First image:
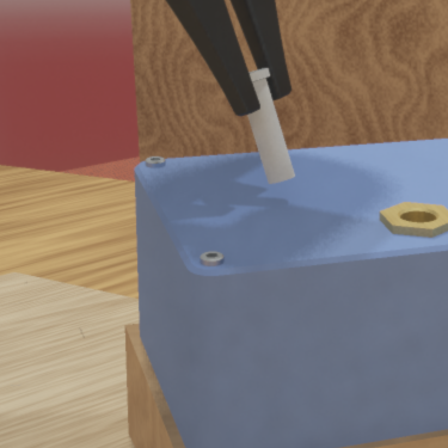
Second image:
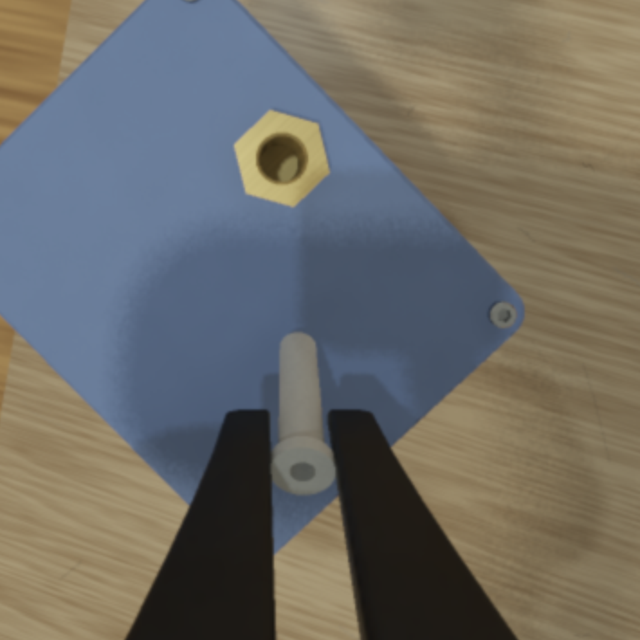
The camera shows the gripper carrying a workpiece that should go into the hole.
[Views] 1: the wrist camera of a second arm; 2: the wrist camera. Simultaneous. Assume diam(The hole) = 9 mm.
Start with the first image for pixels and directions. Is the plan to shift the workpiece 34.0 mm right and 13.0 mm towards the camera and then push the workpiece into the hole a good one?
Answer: Not yet. Tilt the workpiece's tail end 18° right and 11° towards the camera, pivoting on its tip. Then make that move, and push it straight in.
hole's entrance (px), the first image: (418,215)
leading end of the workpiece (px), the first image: (281,179)
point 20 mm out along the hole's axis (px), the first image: (421,137)
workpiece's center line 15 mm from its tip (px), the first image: (264,122)
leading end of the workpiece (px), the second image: (297,347)
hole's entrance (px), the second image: (281,158)
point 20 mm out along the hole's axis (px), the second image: (286,150)
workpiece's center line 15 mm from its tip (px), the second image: (300,405)
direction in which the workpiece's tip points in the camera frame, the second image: [0.05, -0.39, 0.92]
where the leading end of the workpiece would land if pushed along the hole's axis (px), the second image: (296,341)
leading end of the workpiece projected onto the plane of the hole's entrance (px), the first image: (281,193)
